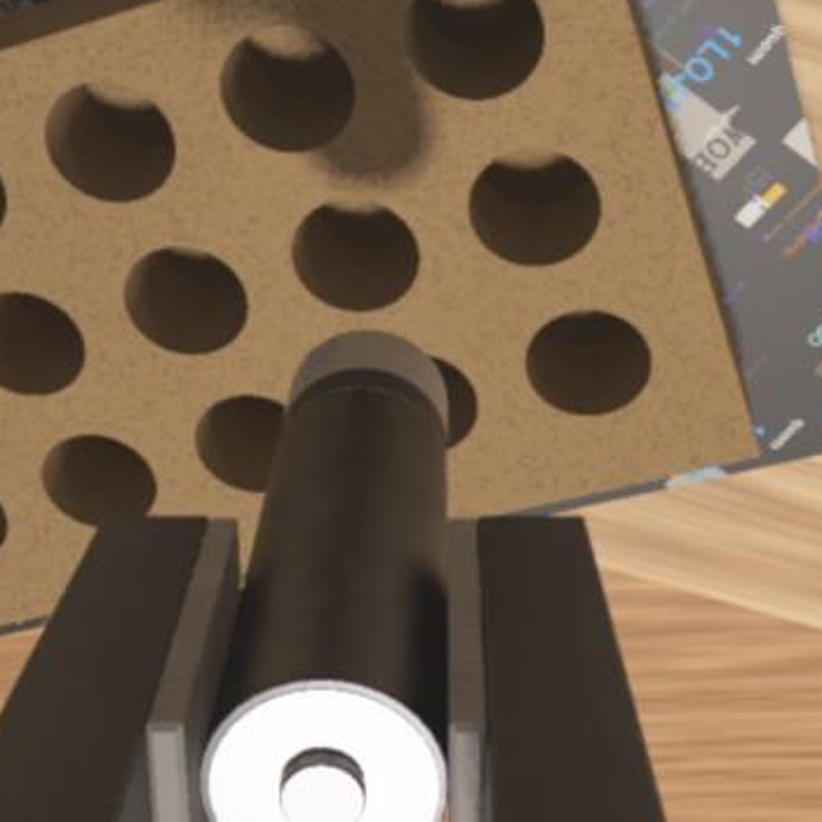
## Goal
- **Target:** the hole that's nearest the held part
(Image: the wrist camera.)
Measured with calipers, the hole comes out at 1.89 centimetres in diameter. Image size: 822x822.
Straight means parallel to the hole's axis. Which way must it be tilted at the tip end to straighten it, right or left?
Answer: right
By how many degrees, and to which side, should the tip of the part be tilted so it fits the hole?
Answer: 2° to the right
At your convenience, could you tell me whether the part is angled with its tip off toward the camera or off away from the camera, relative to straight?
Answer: Away
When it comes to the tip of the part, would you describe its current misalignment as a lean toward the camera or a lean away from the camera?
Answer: Away
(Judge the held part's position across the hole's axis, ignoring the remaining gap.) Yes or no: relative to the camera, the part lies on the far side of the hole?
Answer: No
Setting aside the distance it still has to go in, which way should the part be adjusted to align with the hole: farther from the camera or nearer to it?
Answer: Farther
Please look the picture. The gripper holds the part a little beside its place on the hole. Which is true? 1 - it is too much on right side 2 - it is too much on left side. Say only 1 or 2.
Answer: 1
